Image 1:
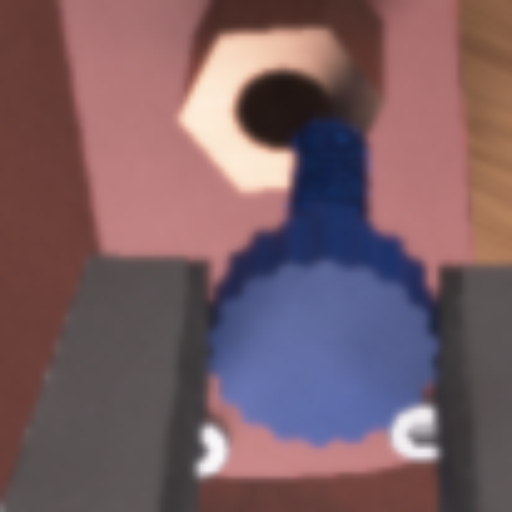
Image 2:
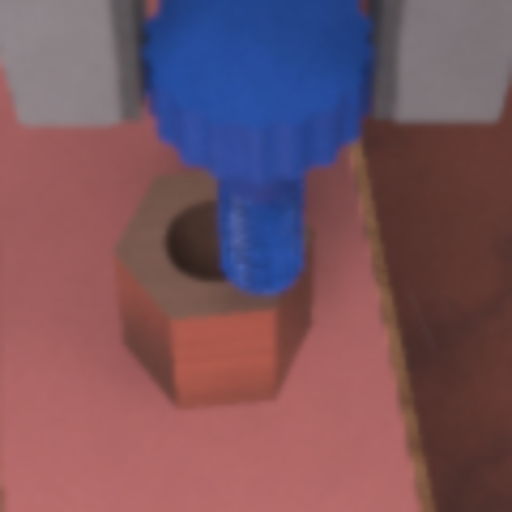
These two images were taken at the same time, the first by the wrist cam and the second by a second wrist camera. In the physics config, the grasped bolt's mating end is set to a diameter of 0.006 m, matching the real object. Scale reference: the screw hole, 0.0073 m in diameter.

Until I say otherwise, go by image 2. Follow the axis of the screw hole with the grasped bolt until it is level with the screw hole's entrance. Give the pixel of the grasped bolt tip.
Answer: (262, 271)

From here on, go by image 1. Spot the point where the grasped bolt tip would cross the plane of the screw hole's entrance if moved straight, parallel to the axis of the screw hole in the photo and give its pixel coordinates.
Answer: (331, 143)

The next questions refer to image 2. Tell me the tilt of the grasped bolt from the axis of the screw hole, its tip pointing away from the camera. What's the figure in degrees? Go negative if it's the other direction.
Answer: -0.1

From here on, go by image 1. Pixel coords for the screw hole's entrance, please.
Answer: (282, 110)

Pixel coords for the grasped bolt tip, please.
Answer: (331, 151)

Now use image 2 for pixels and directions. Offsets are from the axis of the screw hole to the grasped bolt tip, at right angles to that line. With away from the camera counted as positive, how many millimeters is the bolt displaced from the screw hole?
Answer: -2.8 mm

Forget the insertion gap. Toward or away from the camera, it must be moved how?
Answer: Away from the camera

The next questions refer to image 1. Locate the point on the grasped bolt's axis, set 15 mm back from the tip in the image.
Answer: (326, 269)

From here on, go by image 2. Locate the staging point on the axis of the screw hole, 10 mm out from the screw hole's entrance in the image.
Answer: (210, 158)

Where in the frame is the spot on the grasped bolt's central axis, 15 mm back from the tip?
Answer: (260, 133)

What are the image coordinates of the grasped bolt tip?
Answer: (262, 262)

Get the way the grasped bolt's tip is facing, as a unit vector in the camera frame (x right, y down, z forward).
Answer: [0.04, 0.64, 0.77]

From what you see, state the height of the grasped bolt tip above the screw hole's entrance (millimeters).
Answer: 1.1

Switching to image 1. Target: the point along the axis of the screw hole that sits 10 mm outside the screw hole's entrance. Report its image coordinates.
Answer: (277, 184)

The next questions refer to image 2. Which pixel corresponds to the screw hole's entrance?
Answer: (213, 240)

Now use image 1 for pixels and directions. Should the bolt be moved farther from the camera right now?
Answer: No

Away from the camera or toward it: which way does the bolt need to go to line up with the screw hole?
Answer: toward
